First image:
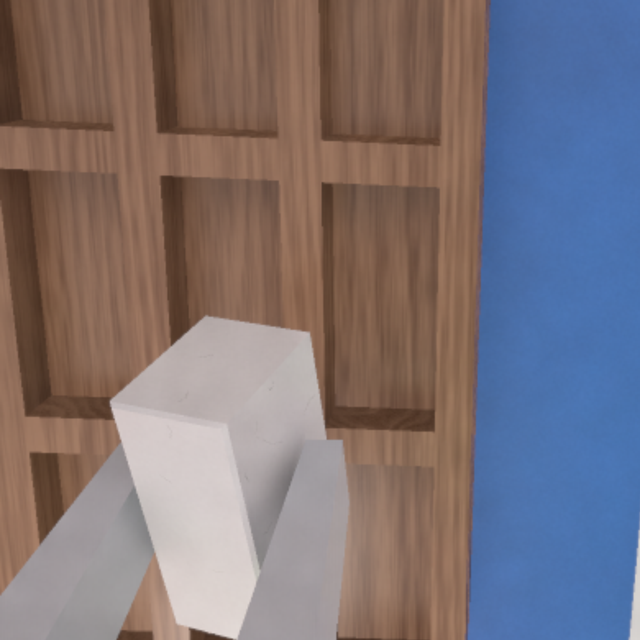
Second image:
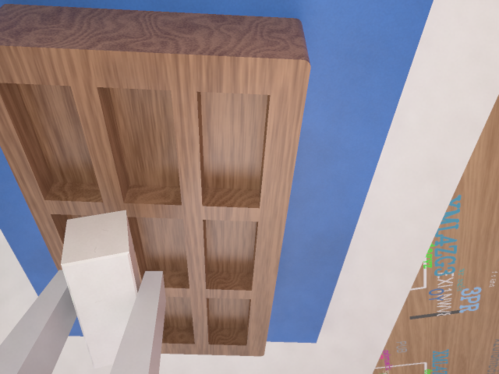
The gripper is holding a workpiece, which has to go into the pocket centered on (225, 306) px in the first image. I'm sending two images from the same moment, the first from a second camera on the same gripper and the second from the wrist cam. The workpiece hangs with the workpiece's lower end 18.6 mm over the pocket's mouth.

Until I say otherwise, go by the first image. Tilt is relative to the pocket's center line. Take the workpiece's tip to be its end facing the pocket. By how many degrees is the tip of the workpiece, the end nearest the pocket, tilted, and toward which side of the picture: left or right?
17° to the right
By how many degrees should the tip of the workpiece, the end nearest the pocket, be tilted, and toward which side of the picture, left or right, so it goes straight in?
17° to the left
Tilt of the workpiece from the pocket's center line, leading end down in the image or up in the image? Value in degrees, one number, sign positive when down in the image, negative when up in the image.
-13
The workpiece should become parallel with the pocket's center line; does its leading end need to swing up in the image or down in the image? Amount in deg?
13° down
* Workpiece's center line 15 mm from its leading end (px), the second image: [110, 293]
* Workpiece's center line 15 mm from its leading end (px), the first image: [234, 490]
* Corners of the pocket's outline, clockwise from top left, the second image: [126, 216], [183, 218], [189, 288], [143, 287]
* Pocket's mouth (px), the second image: [161, 256]
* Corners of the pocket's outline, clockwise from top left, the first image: [159, 175], [279, 180], [286, 426], [175, 422]
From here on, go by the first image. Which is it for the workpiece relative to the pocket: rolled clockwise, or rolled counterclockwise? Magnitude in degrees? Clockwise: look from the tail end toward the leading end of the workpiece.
2° counterclockwise
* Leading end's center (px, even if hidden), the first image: [280, 433]
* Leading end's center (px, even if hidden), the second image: [109, 266]
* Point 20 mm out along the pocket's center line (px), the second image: [153, 295]
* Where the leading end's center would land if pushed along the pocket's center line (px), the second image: [120, 229]
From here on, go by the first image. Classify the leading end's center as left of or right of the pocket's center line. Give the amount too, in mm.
14.2 mm right
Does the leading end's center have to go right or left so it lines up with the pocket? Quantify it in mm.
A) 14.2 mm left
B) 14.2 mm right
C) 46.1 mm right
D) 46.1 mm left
A
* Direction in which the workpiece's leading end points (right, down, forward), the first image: [0.28, -0.47, 0.84]
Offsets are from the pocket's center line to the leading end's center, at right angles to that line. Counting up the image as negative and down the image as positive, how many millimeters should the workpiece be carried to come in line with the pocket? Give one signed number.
-18.4 mm
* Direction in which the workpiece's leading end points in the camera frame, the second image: [-0.28, -0.48, 0.83]
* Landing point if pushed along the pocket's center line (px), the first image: [303, 392]
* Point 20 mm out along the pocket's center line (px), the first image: [189, 341]
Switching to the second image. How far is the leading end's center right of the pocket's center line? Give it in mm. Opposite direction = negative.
-19.2
